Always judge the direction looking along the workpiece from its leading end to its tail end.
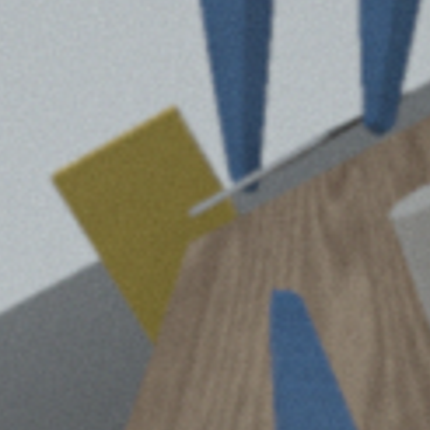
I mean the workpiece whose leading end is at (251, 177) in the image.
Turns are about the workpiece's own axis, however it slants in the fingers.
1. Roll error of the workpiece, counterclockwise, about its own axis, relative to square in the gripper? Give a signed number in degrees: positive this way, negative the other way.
5
